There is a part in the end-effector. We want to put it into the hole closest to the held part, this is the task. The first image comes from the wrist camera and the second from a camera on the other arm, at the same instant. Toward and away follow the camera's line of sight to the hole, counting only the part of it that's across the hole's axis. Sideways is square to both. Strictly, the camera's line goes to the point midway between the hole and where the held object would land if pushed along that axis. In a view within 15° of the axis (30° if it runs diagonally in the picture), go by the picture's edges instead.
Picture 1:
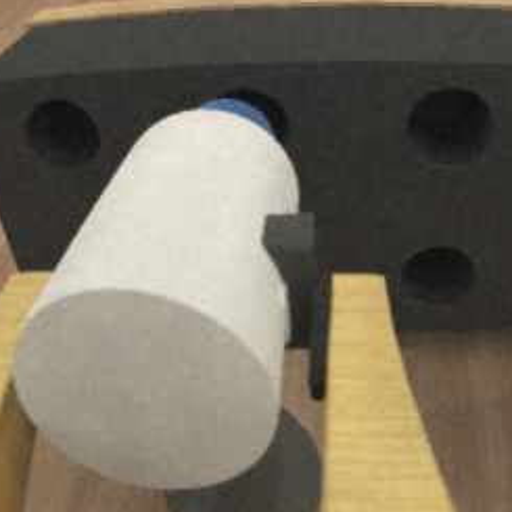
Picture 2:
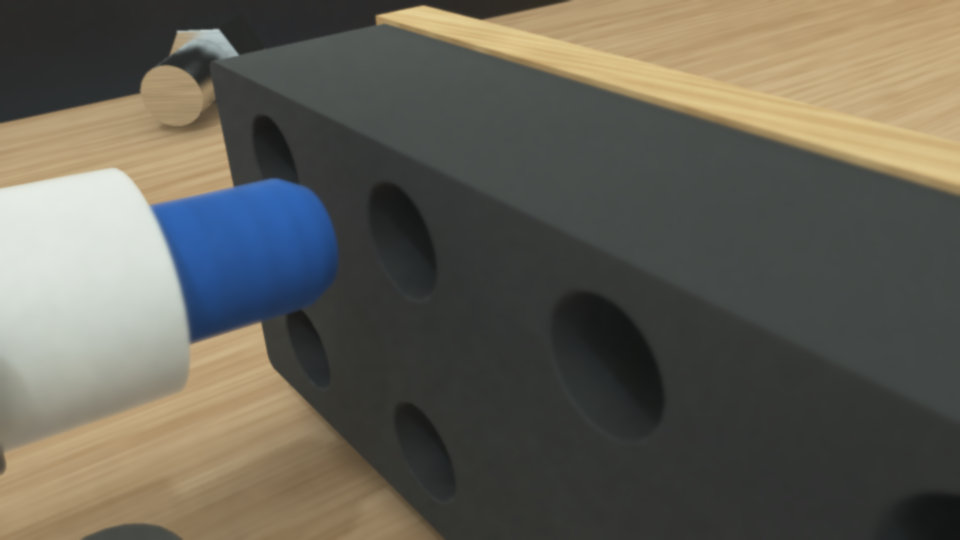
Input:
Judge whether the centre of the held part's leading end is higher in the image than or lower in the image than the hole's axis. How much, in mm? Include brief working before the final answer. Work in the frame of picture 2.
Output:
Tip at (310, 238), hole at (400, 242)
Gap along the axis ≈ 14.9 mm
Pushed straight in, it lands at (395, 208)
Its miss has a component of 33.7 px up in the image
Scale that way ≈ 6.31 px/mm
Offset = 33.7 / 6.31 = 5.3 mm
=> Higher, 5.3 mm
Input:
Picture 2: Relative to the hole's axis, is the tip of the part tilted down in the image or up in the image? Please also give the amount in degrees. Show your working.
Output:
Tip at (310, 238)
30 mm back along its center line: (105, 292)
If it were straight, that would be at (107, 308)
The difference has a component of 14.9 px up in the image
At about 7.71 px/mm, that's 14.9 / 7.71 = 1.9 mm
Its rear end leans asin(1.9 / 30) = 4° that way, so its tip points down in the image
=> Down, 4°
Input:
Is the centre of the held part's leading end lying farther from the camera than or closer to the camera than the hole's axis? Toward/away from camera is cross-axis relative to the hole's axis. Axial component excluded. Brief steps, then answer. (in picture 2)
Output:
Picture 2: tip at (310, 238), hole at (400, 242)
Picture 1: tip at (230, 137), hole at (246, 129)
Let g be the gap along the axis, d the offset away from picture 2's camera, and s the offset downward in picture 2
s ≈ -5.3 mm
In picture 2 it looks 12.2 mm out along the axis: 0.9 g + 0.44 d + 0.01 s = 12.2
In picture 1 it looks -2.6 mm across the axis (right is positive): -0.63 d + 0.77 s = -2.6
Solving: g = 14.8 mm, d = -2.4 mm
=> Closer
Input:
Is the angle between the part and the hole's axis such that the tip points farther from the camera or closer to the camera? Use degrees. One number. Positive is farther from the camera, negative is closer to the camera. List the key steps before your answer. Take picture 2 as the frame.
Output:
Tip at (310, 238)
30 mm back along its center line: (105, 292)
If it were straight, that would be at (107, 308)
The difference has a component of 3.0 px closer to the camera
At about 1.24 px/mm, that's 3.0 / 1.24 = 2.4 mm
Its rear end leans asin(2.4 / 30) = 5° that way, so its tip points farther from the camera
=> +5
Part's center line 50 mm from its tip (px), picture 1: (181, 275)
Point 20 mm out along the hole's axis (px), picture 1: (231, 175)
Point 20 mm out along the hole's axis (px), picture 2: (287, 284)
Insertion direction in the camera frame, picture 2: [0.80, -0.33, 0.51]
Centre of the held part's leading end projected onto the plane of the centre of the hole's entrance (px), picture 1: (241, 106)
